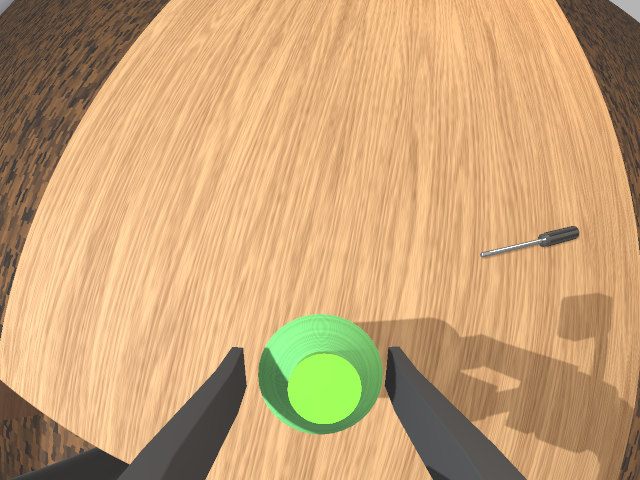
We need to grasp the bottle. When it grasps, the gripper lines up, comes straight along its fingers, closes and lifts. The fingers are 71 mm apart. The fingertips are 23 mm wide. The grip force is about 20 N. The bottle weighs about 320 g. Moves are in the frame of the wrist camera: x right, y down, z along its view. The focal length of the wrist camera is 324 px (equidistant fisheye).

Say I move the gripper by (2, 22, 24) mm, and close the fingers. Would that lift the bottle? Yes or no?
Yes

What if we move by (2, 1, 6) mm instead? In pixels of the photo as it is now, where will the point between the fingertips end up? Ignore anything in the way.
(320, 365)

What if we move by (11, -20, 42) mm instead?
(335, 312)

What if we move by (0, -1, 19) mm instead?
(316, 354)

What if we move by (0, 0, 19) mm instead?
(316, 356)
